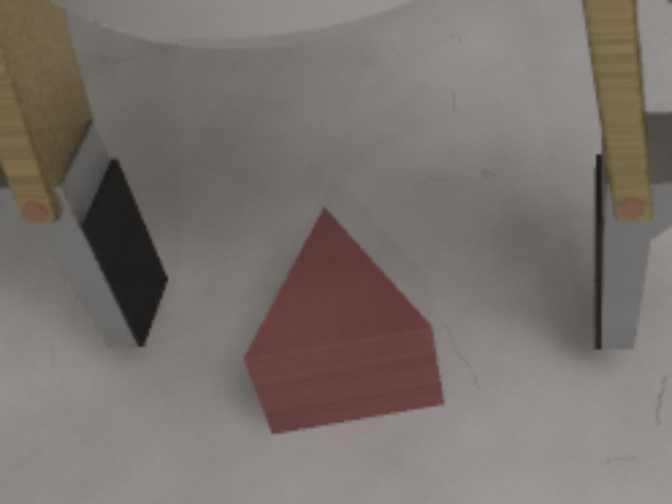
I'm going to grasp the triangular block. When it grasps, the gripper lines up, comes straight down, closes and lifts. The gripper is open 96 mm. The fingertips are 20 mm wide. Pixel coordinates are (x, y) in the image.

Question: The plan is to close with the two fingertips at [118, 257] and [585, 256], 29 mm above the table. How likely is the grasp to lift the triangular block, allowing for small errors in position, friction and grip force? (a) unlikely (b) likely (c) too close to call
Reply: a
